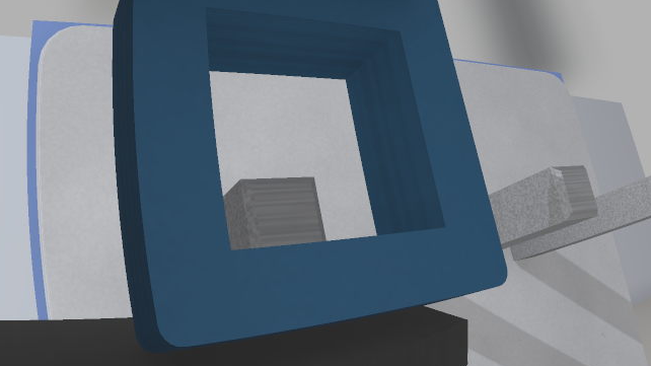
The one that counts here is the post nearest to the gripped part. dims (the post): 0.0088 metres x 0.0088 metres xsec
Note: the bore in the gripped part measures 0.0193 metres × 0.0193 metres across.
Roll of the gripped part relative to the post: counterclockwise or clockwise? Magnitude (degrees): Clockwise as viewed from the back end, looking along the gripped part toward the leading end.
0°

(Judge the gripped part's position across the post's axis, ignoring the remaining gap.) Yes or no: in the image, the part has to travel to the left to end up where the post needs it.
No

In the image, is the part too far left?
Yes

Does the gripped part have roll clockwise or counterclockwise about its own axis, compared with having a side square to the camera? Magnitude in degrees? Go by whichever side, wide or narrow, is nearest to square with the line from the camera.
Clockwise, 36°

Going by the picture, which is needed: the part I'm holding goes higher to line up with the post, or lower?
lower
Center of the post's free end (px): (288, 215)
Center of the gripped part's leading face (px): (277, 165)
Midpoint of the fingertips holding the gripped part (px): (426, 144)
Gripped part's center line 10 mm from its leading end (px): (322, 125)
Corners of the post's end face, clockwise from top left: (254, 185), (311, 183), (322, 243), (264, 249)
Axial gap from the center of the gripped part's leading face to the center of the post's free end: 5 mm
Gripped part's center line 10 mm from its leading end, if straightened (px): (322, 125)
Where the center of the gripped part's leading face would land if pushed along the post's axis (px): (257, 182)
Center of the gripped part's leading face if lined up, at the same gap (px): (310, 200)
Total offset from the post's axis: 5 mm
